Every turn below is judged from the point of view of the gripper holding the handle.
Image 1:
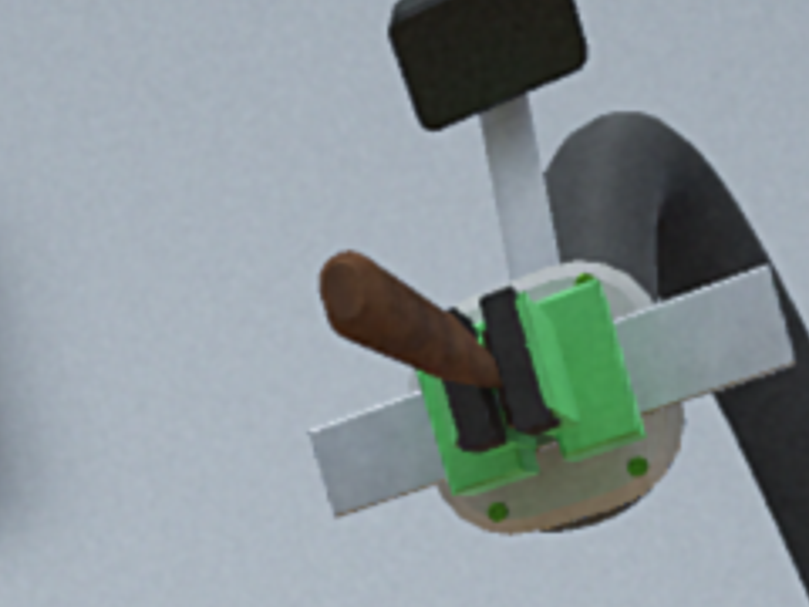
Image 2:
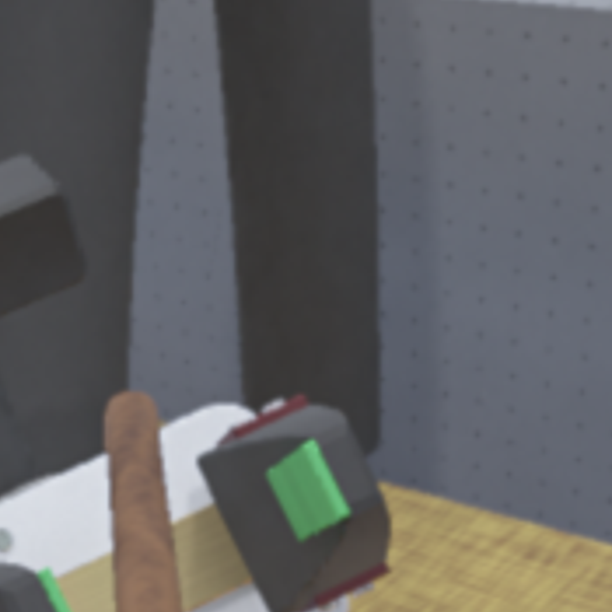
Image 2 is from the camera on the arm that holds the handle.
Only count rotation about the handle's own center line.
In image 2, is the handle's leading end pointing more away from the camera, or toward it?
Away
